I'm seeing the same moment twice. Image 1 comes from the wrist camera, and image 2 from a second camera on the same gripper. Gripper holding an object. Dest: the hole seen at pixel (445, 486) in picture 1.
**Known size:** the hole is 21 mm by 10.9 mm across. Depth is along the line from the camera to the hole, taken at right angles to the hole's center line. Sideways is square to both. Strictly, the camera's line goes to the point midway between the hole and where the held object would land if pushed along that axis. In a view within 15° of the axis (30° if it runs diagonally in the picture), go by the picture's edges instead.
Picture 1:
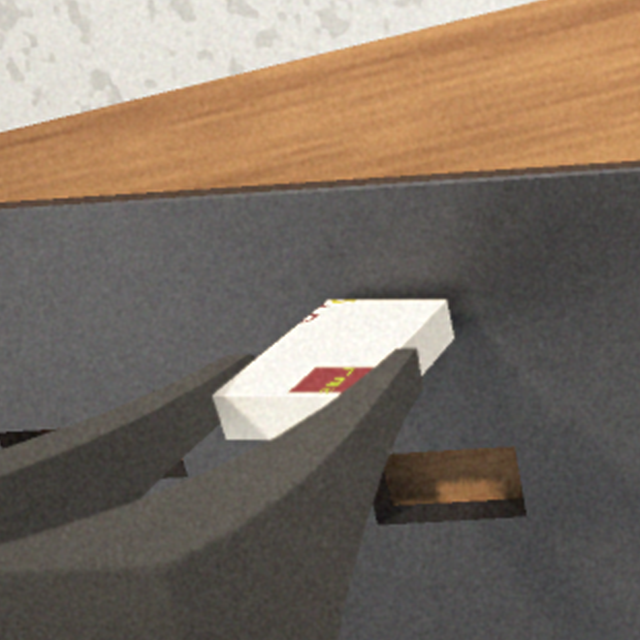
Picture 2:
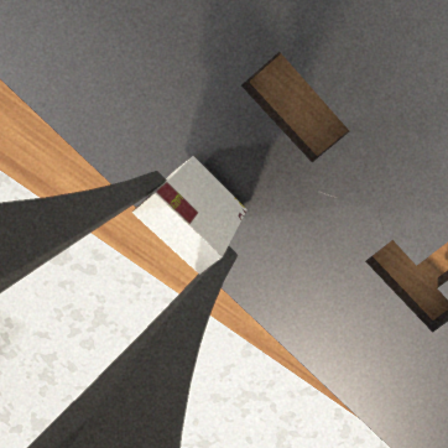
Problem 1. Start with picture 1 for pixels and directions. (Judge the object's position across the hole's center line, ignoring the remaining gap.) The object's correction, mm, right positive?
19 mm

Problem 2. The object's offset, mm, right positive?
-19 mm

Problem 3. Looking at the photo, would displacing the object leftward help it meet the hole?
No

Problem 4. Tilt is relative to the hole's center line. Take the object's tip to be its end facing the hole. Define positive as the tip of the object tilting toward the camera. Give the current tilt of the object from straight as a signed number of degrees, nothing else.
7

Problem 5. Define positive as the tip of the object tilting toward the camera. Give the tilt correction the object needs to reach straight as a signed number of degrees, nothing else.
-7

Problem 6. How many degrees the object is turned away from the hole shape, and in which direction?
2° clockwise

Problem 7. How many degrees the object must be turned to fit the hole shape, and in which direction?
2° counterclockwise

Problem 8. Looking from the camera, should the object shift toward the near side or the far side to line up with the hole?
Far side
